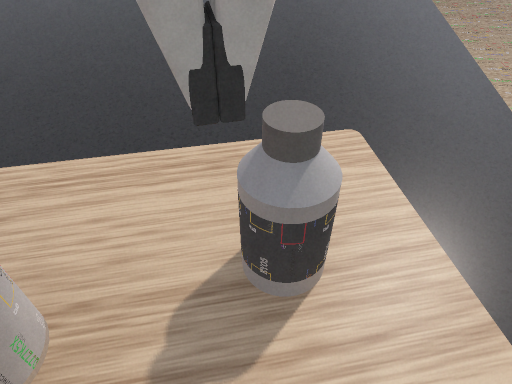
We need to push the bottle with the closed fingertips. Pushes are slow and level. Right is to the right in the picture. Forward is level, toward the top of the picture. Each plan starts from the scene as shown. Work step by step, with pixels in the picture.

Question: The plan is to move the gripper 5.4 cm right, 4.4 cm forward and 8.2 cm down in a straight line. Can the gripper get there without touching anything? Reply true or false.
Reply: Path of the gripper's tip: [216, 106] to [339, 204]
Height above the table: 14.3 cm to 6.1 cm
After 7.5 cm, a finger hits the bottle at [302, 174].
Answer: false

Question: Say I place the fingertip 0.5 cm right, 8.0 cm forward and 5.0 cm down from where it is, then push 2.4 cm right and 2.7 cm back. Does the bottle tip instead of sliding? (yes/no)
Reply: Center of mass: [286, 211]
Path: [245, 114] to [293, 143]
The push is 9.4 cm up, and the edge of the base is 2.7 cm past the center of mass.
Tipping takes table friction over about 0.3, and most tables have more.
Answer: yes
